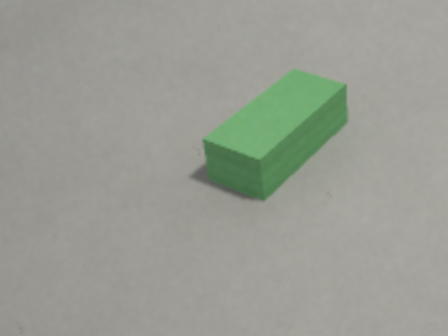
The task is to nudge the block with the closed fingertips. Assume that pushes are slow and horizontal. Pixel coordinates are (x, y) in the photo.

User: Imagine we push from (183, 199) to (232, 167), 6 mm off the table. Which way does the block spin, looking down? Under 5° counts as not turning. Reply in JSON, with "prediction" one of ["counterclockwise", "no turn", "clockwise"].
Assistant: {"prediction": "no turn"}
